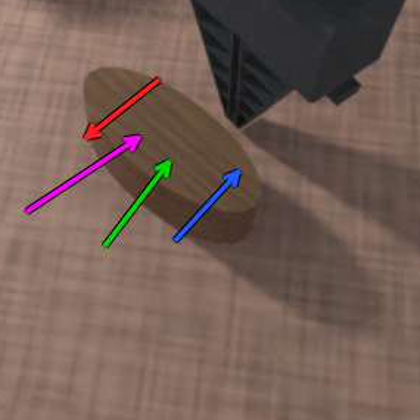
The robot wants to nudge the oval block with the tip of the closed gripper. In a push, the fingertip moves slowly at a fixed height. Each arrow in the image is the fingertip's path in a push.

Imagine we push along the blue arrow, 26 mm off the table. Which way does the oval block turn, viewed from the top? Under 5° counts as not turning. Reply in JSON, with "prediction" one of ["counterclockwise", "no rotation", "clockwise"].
{"prediction": "counterclockwise"}
